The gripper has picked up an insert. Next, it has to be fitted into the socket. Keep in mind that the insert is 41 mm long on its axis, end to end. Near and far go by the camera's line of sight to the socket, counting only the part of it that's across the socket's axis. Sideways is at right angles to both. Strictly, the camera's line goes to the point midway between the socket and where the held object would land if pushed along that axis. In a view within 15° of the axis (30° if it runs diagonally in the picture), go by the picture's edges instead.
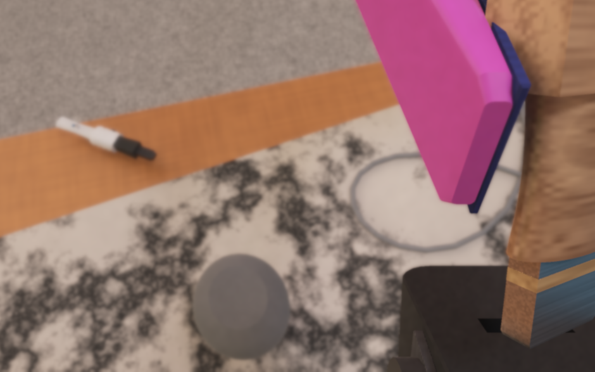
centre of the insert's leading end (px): [548, 326]
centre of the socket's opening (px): [525, 325]
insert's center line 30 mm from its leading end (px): [589, 39]
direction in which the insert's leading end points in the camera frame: [0.00, 0.96, 0.27]
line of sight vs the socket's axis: 63 degrees
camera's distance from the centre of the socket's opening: 8.3 cm
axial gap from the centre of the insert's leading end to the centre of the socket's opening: 7.8 mm
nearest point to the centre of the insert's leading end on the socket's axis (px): [531, 272]

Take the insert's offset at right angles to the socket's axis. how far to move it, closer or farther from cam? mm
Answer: farther, 14.6 mm

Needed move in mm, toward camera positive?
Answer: -14.6 mm

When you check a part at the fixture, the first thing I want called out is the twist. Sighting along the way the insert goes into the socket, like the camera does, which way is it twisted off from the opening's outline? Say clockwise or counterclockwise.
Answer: counterclockwise

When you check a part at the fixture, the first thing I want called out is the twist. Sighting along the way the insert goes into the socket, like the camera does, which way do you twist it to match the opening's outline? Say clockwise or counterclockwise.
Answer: clockwise

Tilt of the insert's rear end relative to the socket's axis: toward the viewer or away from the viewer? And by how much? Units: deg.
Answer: toward, 1 degree

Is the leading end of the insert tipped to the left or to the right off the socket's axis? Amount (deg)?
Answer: left, 1 degree

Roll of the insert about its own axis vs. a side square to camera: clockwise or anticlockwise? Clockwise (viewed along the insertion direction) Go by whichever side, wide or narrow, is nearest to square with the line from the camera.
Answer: clockwise
